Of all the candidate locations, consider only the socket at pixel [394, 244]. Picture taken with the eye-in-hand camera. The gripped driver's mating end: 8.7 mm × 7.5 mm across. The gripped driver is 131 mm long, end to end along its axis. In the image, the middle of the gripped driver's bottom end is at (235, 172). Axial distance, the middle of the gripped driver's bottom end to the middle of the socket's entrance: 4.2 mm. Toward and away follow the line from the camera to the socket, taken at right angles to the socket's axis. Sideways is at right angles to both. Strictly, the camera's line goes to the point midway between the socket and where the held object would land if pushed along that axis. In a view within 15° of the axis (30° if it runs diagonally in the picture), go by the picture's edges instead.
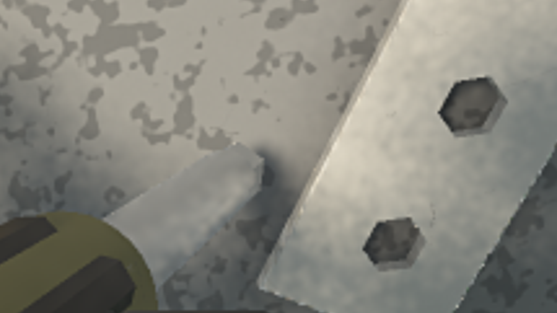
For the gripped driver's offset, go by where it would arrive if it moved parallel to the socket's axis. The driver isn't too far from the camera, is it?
No, it isn't.
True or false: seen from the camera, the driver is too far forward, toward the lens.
True
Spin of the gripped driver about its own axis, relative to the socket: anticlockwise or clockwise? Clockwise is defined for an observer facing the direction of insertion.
Anticlockwise
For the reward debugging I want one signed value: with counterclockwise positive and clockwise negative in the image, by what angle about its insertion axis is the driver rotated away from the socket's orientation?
18°
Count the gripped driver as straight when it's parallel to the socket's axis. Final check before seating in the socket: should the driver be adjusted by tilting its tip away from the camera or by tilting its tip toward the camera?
It should be adjusted by tilting its tip 13° toward the camera.
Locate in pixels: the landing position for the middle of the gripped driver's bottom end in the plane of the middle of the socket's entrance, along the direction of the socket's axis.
(233, 165)
